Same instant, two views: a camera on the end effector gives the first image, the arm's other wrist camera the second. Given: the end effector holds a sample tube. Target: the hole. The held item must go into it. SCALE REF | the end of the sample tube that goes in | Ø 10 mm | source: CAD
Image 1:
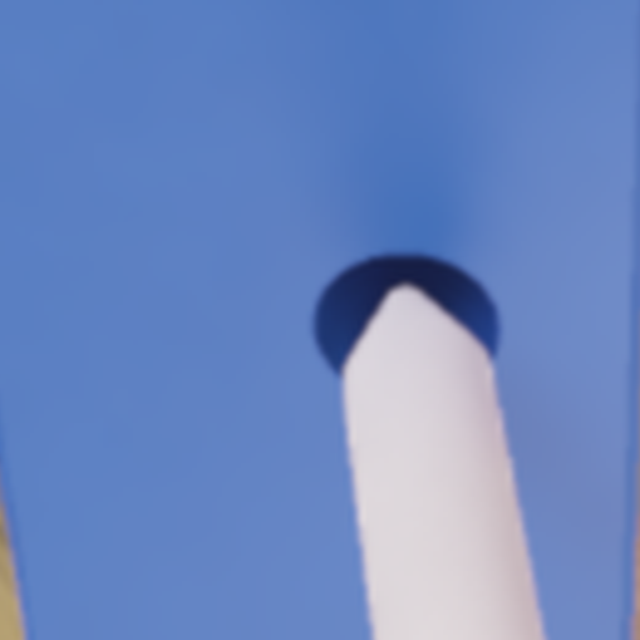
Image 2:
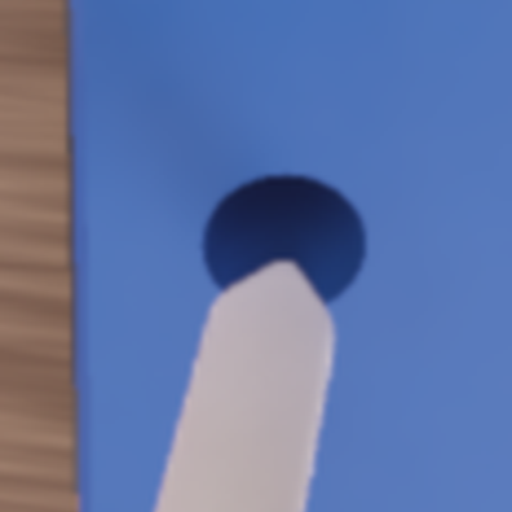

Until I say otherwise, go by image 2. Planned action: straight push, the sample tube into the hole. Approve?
No. Tilt the sample tube's rear end 8 deg right, pivoting on its tip. Move the sample tube 2.5 mm closer to the camera. Then push it straight in.
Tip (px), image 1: [405, 302]
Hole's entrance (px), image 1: [406, 328]
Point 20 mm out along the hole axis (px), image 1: [391, 514]
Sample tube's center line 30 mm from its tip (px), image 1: [450, 588]
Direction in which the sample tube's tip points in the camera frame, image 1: [-0.18, -0.60, 0.78]
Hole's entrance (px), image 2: [284, 245]
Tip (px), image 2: [284, 274]
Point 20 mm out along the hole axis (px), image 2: [292, 381]
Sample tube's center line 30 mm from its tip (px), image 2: [234, 492]
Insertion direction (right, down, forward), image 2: [-0.05, -0.49, 0.87]
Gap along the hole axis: 0.3 mm
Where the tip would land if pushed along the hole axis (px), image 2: [283, 272]
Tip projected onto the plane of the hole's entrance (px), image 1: [405, 300]
